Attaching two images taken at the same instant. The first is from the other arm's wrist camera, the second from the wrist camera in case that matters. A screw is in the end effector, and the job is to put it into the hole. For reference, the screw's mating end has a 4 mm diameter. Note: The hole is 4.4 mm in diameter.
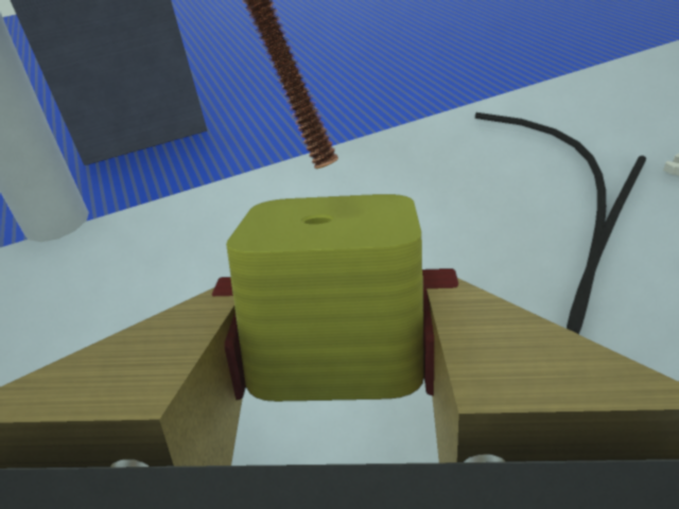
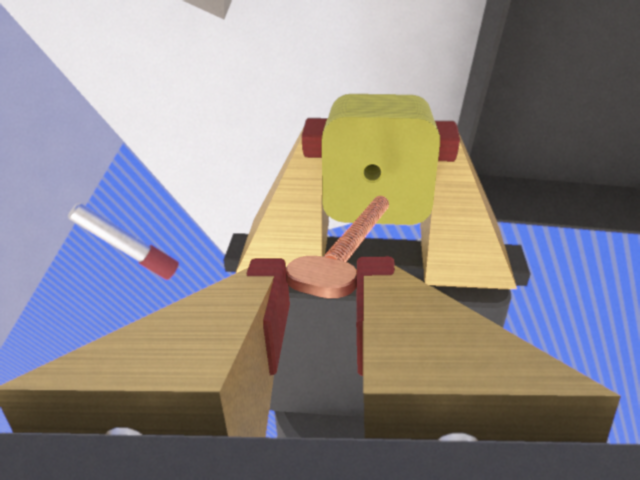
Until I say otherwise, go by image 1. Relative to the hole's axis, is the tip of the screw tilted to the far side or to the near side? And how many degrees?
1° to the near side
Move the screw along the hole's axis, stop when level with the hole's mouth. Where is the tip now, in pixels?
(331, 225)
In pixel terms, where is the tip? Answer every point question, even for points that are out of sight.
(326, 163)
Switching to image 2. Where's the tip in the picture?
(381, 202)
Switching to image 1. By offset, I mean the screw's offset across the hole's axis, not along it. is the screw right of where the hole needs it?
yes
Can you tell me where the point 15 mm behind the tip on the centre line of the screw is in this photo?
(284, 63)
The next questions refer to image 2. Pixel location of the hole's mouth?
(372, 173)
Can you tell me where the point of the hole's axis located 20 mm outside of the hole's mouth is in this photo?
(371, 206)
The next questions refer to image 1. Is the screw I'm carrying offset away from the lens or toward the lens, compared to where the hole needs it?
It's offset toward the lens.
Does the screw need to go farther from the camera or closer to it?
Farther from the camera, by 4.0 mm.
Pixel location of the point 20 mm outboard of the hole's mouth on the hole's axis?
(307, 87)
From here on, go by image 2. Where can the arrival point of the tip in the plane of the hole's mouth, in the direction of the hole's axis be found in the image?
(381, 187)
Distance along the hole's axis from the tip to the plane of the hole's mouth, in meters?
0.0094 m
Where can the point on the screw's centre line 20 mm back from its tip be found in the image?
(350, 240)
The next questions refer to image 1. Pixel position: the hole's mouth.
(317, 219)
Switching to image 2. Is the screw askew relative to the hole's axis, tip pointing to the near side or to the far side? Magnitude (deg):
0°
